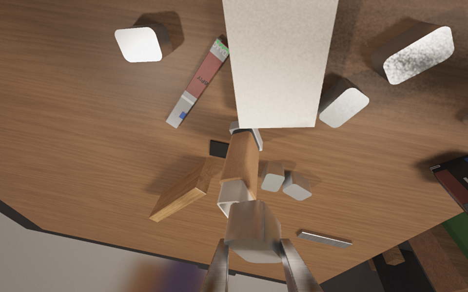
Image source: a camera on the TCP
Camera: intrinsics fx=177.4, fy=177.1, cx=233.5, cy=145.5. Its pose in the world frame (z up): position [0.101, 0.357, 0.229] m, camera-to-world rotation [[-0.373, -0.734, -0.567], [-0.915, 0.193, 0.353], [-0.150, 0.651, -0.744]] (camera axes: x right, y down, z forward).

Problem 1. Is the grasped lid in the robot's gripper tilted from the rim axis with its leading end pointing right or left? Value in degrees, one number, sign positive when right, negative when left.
-0.2
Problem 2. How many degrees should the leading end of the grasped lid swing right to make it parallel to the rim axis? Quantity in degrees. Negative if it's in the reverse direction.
0.2
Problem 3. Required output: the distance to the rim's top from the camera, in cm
16.8 cm
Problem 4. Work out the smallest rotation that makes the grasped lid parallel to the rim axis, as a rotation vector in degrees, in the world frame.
[0, 1, 0]
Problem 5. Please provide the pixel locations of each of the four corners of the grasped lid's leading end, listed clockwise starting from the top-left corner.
[227, 204], [262, 198], [282, 226], [251, 229]
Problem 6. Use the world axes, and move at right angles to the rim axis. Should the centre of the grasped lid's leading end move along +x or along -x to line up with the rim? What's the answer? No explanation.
-x
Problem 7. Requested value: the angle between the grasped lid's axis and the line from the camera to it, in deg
62.8°
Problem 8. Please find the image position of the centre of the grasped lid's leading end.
[256, 215]
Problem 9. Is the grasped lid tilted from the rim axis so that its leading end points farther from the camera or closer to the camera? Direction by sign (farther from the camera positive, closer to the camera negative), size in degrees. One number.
-0.7
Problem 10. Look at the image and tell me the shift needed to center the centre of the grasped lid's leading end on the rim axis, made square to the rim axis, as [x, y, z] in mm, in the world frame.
[-10.2, 23.4, 0.0]
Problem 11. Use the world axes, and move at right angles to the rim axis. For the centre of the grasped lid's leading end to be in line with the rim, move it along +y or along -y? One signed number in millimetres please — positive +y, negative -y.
23.4
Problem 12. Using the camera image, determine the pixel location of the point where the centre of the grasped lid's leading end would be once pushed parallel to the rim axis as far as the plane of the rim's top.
[256, 204]
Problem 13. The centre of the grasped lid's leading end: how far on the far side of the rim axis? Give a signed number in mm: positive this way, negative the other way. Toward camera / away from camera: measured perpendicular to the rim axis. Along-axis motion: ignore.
-18.6
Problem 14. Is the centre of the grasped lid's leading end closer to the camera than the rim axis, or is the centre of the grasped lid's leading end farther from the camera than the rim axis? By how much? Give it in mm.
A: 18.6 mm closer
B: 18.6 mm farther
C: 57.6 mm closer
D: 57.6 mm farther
A
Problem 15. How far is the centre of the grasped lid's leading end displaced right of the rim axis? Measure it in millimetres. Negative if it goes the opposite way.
17.5
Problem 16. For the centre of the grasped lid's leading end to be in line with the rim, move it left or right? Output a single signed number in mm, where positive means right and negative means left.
-17.5
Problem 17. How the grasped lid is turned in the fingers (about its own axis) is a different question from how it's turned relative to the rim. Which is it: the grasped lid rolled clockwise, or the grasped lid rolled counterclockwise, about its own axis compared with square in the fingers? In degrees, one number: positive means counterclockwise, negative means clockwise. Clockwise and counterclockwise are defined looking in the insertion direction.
29.3
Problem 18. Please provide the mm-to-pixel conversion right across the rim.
1.1
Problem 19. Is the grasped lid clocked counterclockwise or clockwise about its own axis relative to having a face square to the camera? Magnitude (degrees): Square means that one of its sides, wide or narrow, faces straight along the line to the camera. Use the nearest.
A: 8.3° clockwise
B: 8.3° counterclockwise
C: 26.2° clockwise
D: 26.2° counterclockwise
D
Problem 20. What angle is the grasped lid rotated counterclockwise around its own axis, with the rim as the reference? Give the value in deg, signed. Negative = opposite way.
7.1
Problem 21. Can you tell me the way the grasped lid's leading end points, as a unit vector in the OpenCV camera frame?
[0.15, -0.66, 0.74]
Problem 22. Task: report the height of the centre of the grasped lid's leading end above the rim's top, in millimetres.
9.6 mm
